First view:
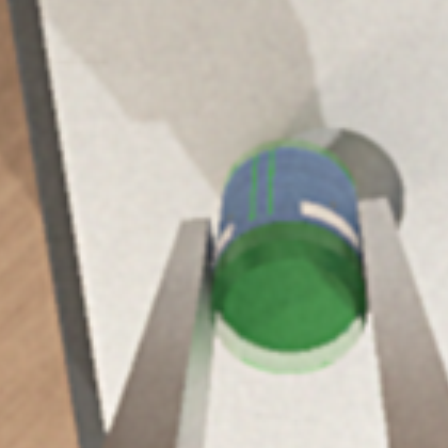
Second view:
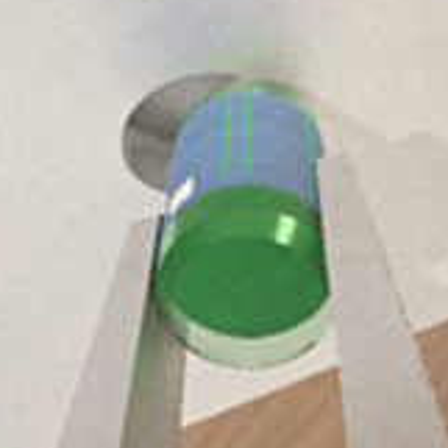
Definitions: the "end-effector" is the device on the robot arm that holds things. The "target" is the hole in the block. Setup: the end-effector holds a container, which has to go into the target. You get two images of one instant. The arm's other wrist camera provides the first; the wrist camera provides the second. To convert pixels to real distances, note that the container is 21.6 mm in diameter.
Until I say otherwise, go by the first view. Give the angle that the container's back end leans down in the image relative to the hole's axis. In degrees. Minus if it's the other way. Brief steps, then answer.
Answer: Leading end at (288, 194)
30 mm back along its center line: (289, 293)
If it were straight, that would be at (263, 240)
The difference has a component of 54.5 px down in the image
At about 7.06 px/mm, that's 54.5 / 7.06 = 7.7 mm
Its back end leans asin(7.7 / 30) = 15° that way, so its leading end points up in the image
Answer: 15
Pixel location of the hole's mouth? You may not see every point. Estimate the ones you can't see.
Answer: (331, 200)
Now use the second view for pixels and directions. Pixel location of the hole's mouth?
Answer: (201, 137)
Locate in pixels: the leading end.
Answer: (249, 142)
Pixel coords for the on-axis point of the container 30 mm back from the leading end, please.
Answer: (249, 270)
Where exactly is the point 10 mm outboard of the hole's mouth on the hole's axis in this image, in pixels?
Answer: (211, 185)
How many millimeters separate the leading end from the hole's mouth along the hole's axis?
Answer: 2.6 mm
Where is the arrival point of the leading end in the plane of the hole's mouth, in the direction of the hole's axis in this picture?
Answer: (246, 130)
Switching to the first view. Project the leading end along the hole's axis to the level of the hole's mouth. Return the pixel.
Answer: (290, 190)
